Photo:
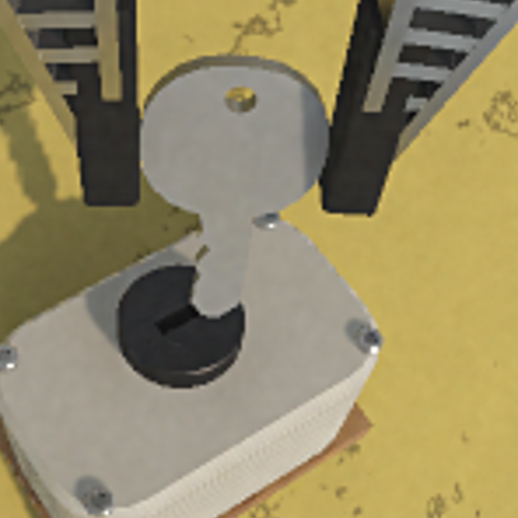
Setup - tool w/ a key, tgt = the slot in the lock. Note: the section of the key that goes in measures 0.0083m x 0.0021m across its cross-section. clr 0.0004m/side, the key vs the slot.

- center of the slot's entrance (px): (181, 316)
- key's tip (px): (210, 311)
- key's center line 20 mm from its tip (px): (223, 213)
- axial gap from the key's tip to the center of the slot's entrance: 7 mm
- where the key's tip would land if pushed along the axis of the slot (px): (207, 334)

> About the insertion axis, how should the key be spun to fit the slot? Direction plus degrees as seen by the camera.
CCW 34°

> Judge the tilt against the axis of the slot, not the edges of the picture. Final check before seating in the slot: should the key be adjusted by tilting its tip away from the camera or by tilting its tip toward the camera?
It should be adjusted by tilting its tip 14° away from the camera.

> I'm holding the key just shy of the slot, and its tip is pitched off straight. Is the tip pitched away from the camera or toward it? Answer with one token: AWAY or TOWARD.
TOWARD

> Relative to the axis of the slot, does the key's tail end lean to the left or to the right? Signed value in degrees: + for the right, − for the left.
0

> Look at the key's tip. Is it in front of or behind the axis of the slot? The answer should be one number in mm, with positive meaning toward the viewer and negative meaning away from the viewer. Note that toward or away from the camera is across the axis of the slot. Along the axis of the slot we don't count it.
3

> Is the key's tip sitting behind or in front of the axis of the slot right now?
in front
